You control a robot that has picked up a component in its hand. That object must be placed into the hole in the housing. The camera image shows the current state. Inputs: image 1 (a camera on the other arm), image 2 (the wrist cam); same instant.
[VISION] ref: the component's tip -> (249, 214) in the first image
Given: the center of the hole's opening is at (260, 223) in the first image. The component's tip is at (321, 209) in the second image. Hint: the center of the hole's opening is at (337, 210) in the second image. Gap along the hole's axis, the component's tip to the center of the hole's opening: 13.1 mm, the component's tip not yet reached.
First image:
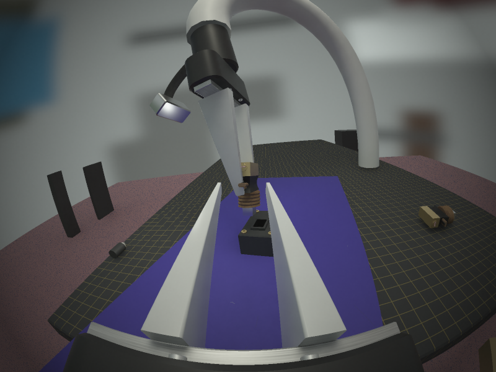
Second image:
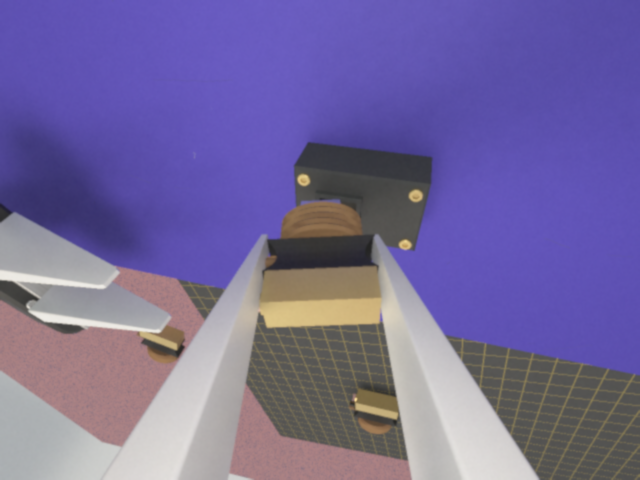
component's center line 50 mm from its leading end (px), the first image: (248, 168)
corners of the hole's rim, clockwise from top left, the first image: (257, 219), (266, 219), (263, 227), (252, 226)
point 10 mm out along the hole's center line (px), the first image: (259, 215)
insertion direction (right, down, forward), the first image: [0.12, 0.95, 0.29]
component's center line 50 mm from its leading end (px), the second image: (321, 298)
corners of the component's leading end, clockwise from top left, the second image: (302, 201), (339, 199), (339, 217), (304, 219)
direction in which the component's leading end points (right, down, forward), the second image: [0.00, -0.67, 0.74]
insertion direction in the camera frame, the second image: [0.25, -0.65, 0.72]
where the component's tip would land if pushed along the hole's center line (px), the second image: (328, 193)
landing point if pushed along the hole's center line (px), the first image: (251, 224)
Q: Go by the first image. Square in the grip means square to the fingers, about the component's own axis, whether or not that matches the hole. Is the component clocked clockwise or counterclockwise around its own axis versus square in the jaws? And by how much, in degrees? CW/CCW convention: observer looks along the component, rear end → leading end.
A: counterclockwise, 4 deg
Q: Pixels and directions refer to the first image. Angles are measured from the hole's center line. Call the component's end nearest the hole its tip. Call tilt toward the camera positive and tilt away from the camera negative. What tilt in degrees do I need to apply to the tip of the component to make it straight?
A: -13°
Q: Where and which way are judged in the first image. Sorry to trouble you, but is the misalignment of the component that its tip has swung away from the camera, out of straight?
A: No
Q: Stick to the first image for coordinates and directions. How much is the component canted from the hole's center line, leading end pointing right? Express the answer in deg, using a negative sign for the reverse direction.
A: -5
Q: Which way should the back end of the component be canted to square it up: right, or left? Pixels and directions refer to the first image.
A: It should be canted left.
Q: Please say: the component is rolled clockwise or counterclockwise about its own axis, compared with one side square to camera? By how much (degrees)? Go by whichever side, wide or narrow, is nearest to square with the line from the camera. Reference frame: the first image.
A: Hard to tell from this view: probably between 20 deg clockwise and 10 deg counterclockwise. I'd look again from closer, or from another side.
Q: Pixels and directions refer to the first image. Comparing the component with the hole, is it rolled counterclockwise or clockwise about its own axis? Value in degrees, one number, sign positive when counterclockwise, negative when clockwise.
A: 4
